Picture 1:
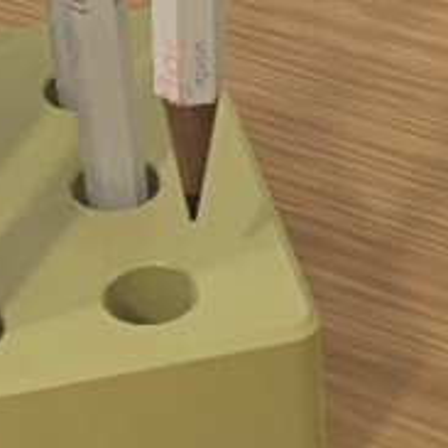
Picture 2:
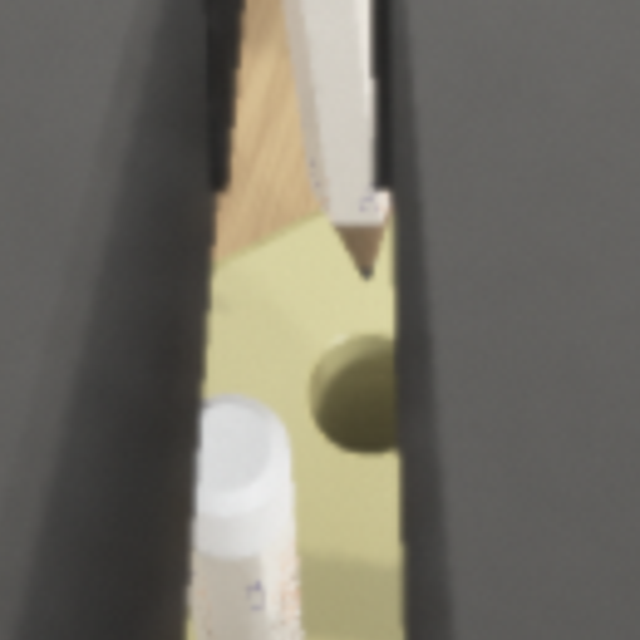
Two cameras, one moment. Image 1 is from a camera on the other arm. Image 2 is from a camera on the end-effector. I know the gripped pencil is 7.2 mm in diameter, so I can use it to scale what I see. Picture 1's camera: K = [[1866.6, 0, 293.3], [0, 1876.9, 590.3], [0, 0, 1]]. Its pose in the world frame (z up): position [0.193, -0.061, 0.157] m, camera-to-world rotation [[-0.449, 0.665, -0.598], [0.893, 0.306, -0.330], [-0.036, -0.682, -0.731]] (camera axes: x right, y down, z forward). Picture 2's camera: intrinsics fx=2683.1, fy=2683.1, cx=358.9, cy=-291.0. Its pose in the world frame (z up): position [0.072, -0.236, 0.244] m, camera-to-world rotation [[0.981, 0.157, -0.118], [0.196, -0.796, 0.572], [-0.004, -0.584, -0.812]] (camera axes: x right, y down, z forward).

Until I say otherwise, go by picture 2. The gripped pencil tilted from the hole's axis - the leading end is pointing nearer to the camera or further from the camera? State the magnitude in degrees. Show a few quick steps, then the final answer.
If it were straight, the gripped pencil would be seen about 24° from end-on
It's seen about 26° from end-on
Its top leans 26 - 24 = 2° further from the camera, so its leading end points nearer to the camera
Answer: 2 deg nearer

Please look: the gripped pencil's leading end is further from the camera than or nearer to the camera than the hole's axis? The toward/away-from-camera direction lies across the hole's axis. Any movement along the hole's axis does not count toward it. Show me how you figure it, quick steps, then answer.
Picture 2: leading end at x=367, y=278, hole at x=370, y=392
Picture 1: leading end at x=192, y=219, hole at x=150, y=292
Let g be the gap along the axis, d the offset away from picture 2's camera, and s the offset to the right in picture 2
s ≈ -0.2 mm
In picture 2 it looks 9.1 mm out along the axis: 0.37 g + 0.93 d = 9.1
In picture 1 it looks 7.0 mm out along the axis: 0.79 g - 0.23 d - 0.56 s = 7.0
Solving: g = 10.4 mm, d = 5.7 mm
Answer: further

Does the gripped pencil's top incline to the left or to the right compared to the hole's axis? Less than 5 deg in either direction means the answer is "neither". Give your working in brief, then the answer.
Leading end at x=367, y=278
30 mm back along its center line: x=345, y=91
If it were straight, that would be at x=366, y=107
The difference has a component of 21.5 px to the left
At about 13.78 px/mm, that's 21.5 / 13.78 = 1.6 mm
Its top leans asin(1.6 / 30) = 3° that way, so its leading end points to the right
Answer: neither
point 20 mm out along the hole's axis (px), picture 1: x=132, y=135
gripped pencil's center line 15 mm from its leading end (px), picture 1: x=190, y=91
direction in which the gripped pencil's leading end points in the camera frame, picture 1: [-0.02, 0.71, 0.70]
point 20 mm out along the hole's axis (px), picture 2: x=370, y=295
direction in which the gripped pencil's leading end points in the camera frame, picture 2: [0.06, 0.62, 0.78]
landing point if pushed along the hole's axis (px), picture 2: x=367, y=328
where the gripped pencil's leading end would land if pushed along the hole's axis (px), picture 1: x=200, y=298
